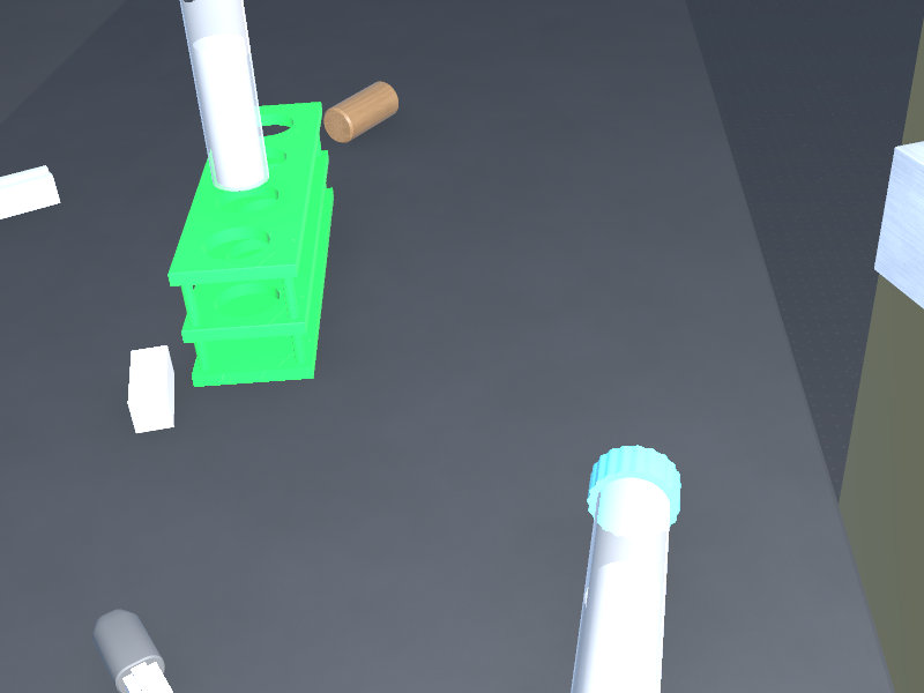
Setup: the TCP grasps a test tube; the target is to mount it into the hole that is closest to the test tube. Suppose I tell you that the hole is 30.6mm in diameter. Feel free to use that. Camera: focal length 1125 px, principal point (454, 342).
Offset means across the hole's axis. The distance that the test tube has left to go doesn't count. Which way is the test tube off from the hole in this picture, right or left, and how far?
Left, 1.4 mm

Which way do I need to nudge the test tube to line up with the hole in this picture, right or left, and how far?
Right, 1.4 mm
